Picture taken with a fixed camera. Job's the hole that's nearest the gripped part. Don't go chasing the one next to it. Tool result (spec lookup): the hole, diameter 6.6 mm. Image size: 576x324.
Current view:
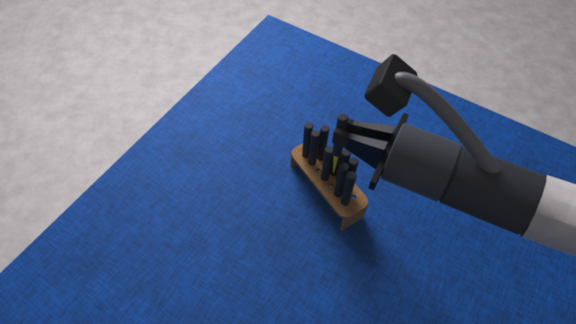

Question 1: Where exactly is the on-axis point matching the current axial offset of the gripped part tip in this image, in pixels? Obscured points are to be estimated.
(333, 172)
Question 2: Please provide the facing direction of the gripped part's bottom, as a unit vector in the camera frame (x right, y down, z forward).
[-0.01, 0.58, 0.82]
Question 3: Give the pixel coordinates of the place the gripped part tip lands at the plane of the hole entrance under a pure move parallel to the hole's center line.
(330, 185)
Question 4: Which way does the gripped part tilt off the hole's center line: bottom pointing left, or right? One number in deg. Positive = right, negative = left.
+1
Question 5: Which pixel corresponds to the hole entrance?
(331, 185)
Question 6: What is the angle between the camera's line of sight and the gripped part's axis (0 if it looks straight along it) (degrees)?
35°
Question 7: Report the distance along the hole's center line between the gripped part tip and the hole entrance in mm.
30.9 mm
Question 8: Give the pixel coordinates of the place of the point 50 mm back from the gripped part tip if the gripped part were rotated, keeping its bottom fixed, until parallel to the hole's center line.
(338, 147)
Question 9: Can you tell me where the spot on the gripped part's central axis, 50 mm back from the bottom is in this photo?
(337, 147)
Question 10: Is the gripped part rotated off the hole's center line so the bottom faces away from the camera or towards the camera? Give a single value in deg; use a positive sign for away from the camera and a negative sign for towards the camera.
-1
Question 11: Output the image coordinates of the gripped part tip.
(333, 172)
